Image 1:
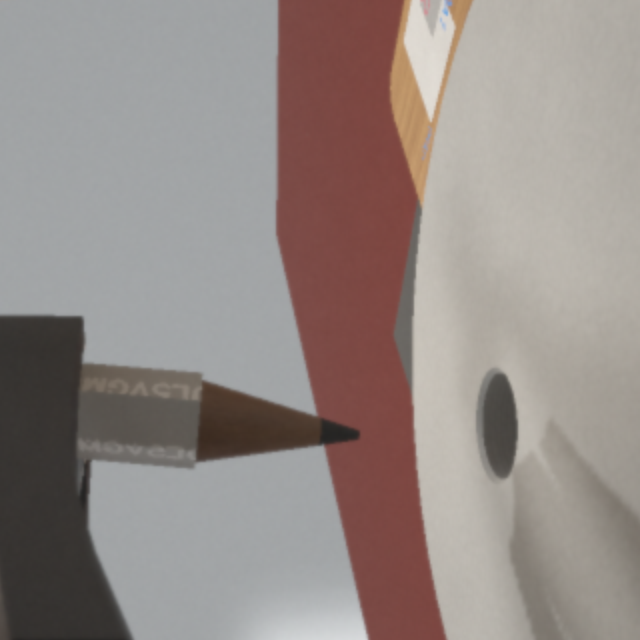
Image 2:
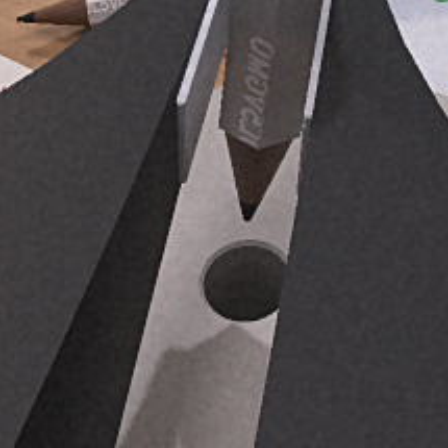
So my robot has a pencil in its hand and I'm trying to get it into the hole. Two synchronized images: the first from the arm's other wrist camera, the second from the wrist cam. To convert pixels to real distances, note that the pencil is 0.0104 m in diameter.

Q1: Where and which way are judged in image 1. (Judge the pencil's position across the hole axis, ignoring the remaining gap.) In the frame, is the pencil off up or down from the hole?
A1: down
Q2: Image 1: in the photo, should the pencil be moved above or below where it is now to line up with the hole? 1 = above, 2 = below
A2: 1
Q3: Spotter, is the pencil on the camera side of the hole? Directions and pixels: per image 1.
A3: Yes
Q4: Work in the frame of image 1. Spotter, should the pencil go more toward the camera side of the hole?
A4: No
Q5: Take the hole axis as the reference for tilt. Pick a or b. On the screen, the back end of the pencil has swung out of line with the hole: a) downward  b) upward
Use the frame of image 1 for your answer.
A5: b
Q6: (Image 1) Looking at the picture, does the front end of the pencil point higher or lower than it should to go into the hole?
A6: lower
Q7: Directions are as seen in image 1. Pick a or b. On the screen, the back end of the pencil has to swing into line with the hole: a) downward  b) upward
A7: a
